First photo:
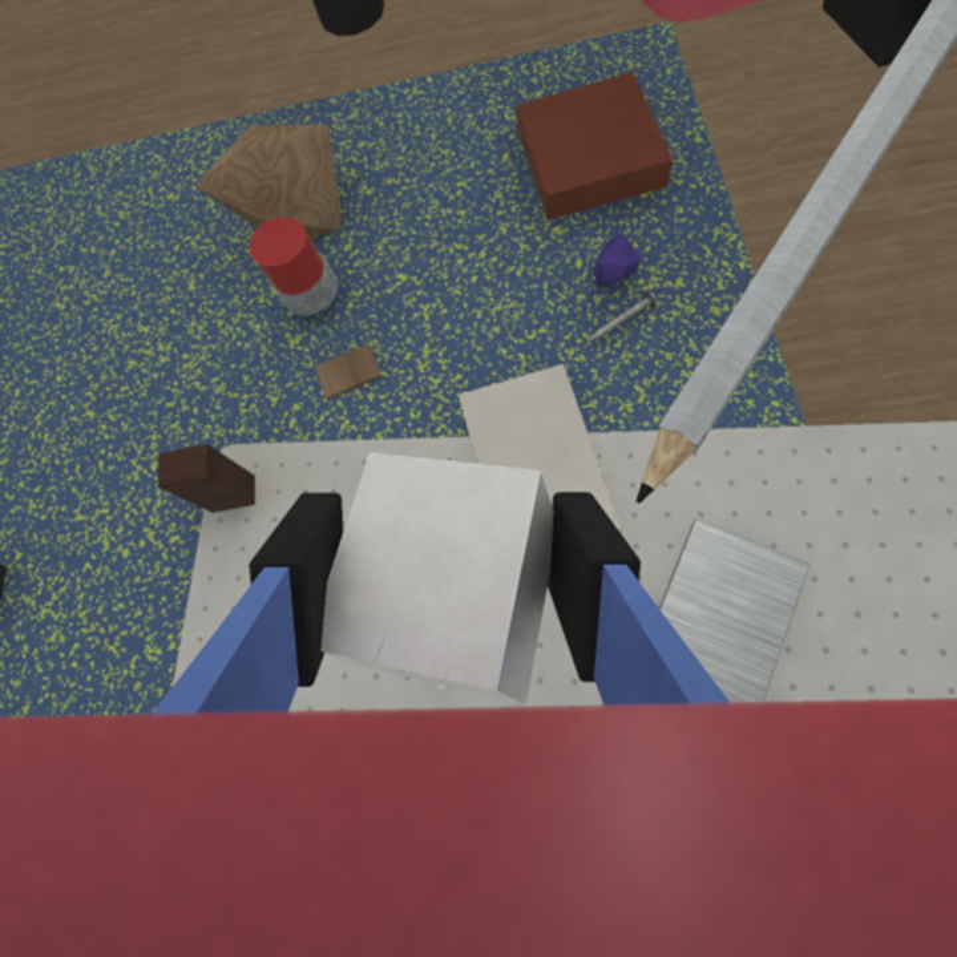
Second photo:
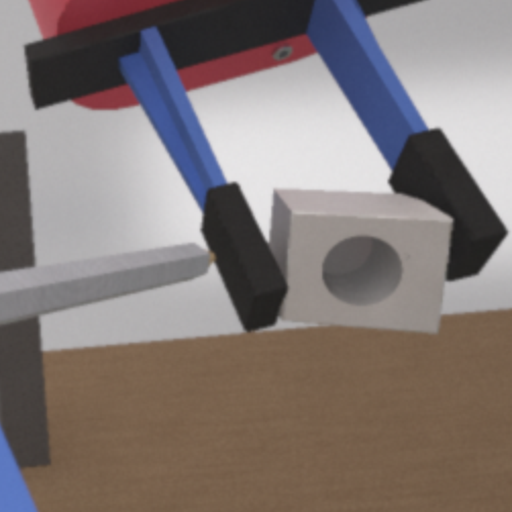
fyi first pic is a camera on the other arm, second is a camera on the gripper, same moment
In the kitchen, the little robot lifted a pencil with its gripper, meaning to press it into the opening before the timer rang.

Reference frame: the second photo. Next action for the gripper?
Swing the pencil's tail end 24° right and 6° toward the bottom of the picture, pivoting on its leading end. Shift the pencil 26.0 mm right. Then push it straight in.
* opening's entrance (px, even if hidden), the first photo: (472, 489)
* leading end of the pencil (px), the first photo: (637, 502)
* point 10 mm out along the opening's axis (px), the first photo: (485, 435)
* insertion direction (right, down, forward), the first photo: [-0.22, 0.90, -0.37]
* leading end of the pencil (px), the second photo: (215, 256)
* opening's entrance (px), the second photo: (361, 270)
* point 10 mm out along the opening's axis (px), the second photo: (373, 284)
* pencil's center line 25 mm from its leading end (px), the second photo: (162, 267)
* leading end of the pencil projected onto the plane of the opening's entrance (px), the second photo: (214, 256)
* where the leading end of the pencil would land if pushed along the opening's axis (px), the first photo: (637, 506)
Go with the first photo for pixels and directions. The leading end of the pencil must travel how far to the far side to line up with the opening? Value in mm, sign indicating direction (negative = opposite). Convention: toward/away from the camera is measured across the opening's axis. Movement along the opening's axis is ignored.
+6.1
